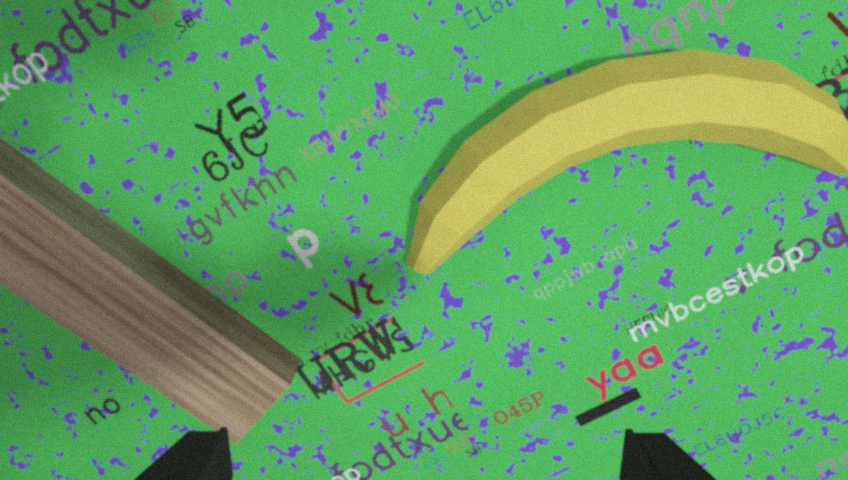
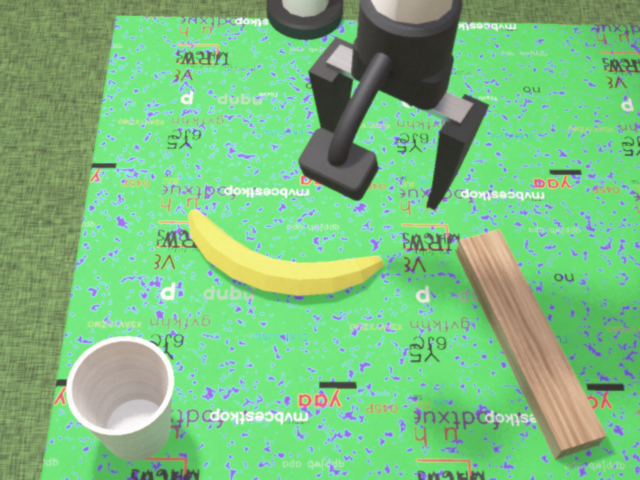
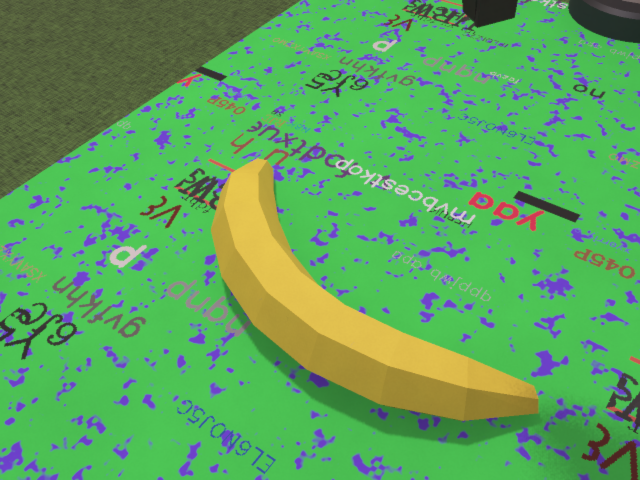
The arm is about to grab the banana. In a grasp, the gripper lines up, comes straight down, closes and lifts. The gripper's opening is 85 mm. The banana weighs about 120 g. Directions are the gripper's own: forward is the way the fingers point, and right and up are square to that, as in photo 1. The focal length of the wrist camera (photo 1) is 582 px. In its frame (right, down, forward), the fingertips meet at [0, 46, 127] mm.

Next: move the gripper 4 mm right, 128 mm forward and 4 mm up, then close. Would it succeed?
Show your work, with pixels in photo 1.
Open fingertips: [334, 246] and [535, 246]
Their height above the table: 22 mm
Way in: clear.
The fingers overlap it by 2 mm from their tips.
They only catch its edge, so the first finger pushes it aside.
Answer: No
